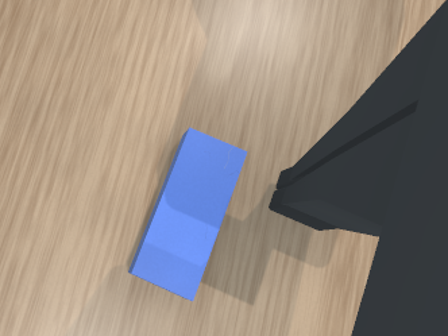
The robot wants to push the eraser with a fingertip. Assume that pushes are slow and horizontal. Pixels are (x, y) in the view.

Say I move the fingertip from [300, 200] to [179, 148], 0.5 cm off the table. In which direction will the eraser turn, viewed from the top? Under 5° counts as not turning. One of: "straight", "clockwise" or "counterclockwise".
counterclockwise
